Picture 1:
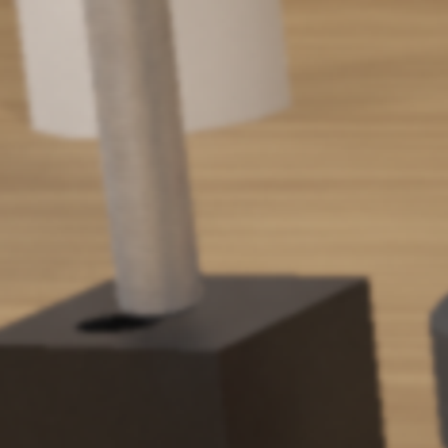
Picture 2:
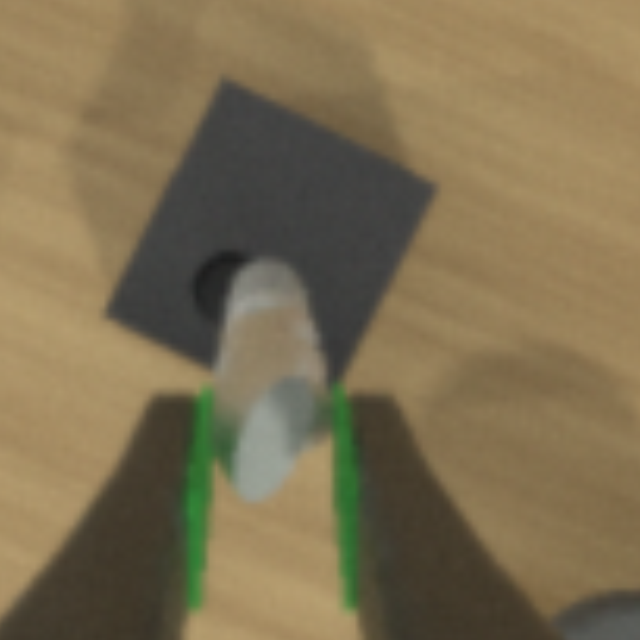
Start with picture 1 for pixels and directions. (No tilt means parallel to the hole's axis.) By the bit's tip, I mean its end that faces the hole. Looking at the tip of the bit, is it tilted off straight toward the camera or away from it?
Away

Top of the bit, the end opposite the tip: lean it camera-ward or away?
Away

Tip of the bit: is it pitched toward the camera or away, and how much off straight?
Away, 7°

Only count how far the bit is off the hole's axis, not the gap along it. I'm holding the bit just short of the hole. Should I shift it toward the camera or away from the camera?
I should shift it away from the camera.

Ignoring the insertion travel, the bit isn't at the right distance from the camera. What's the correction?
Move it farther from the camera.

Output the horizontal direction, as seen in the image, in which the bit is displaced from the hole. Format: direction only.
right
